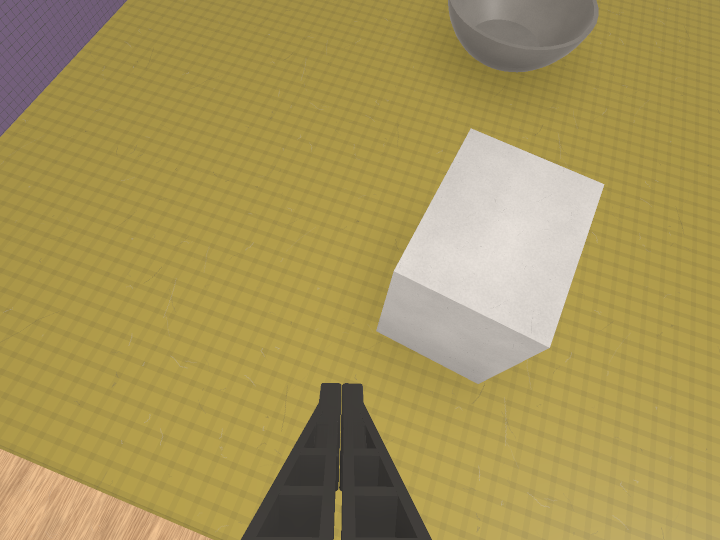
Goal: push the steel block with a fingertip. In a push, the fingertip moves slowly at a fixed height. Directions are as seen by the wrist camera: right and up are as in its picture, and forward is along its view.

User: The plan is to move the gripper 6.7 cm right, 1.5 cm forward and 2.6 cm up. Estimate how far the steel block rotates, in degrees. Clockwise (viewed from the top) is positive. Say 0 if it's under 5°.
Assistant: -21
